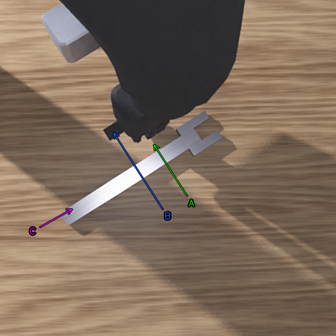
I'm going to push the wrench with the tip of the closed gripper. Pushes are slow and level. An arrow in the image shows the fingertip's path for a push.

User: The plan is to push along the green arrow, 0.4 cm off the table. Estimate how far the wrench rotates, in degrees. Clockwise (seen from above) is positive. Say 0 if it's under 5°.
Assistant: -17
